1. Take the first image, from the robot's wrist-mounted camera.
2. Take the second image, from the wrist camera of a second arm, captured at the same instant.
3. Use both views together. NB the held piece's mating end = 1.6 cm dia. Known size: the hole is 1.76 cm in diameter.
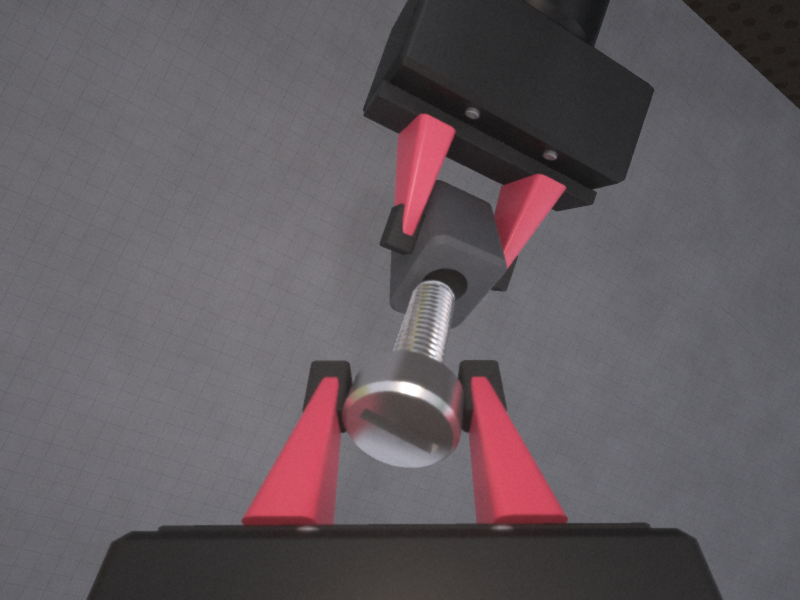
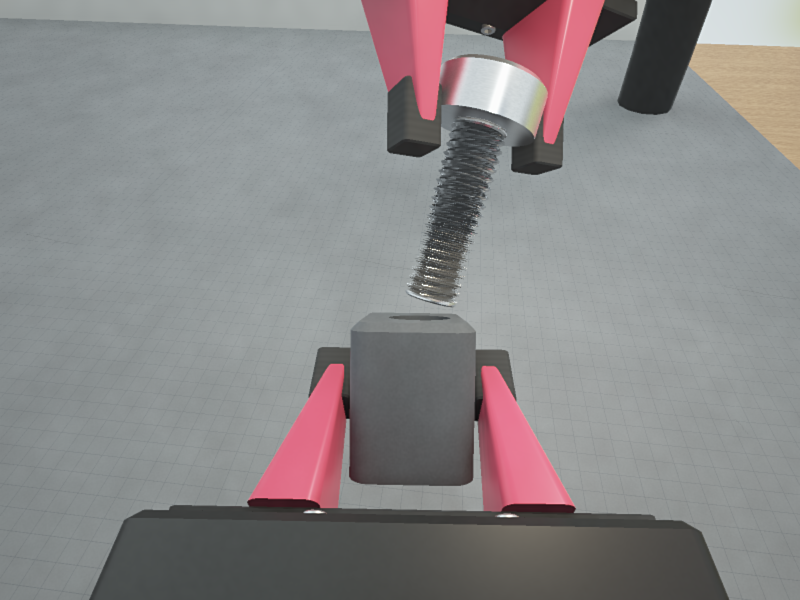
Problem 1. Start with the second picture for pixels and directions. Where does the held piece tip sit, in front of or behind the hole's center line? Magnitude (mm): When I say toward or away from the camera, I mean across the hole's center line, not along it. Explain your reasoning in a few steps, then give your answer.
The second picture: tip at [430, 299], hole at [419, 317]
The first picture: tip at [433, 297], hole at [443, 286]
Let g be the gap along the axis, d the offset away from the second picture's camera, and s the offset to the right in the second picture
s ≈ 3.0 mm
In the second picture it looks 5.3 mm out along the axis: 1.0 g + 0.08 d = 5.3
In the first picture it looks -4.0 mm across the axis (right is positive): -0.58 d - 0.81 s = -4.0
Solving: g = 5.1 mm, d = 2.7 mm
Final answer: Behind, 2.7 mm
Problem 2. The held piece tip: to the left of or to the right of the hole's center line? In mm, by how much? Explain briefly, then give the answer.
Tip at [430, 299], hole at [419, 317]
Gap along the axis ≈ 5.1 mm
Pushed straight in, it lands at [429, 317]
Its miss has a component of 10.4 px to the right
Scale that way ≈ 3.46 px/mm
Offset = 10.4 / 3.46 = 3.0 mm
Final answer: Right, 3.0 mm
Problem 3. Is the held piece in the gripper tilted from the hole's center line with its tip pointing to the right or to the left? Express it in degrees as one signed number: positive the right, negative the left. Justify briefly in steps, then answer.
Tip at [430, 299]
50 mm back along its center line: [480, 127]
If it were straight, that would be at [432, 125]
The difference has a component of 46.3 px to the right
At about 3.55 px/mm, that's 46.3 / 3.55 = 13.0 mm
Its rear end leans asin(13.0 / 50) = 15° that way, so its tip points to the left
Final answer: -15
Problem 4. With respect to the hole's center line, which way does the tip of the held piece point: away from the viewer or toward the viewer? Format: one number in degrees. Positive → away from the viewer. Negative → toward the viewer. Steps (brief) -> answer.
If it were straight, the held piece would be seen about 88° from end-on
It's seen about 84° from end-on
Its rear end leans 88 - 84 = 4° toward the viewer, so its tip points away from the viewer
Final answer: +4
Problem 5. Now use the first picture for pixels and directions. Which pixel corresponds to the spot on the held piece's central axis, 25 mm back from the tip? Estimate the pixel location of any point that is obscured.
[423, 339]
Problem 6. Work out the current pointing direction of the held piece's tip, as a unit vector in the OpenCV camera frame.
[0.19, -0.53, 0.83]
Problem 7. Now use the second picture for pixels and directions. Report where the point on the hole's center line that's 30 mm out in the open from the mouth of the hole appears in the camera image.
[421, 212]
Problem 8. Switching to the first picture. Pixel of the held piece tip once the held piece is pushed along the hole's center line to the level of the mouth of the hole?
[433, 288]
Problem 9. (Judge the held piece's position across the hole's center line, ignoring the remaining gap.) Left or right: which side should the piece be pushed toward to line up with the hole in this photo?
right
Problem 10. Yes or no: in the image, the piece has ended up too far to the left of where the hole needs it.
Yes
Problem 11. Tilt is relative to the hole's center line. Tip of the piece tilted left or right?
Right
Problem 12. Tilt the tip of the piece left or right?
Left
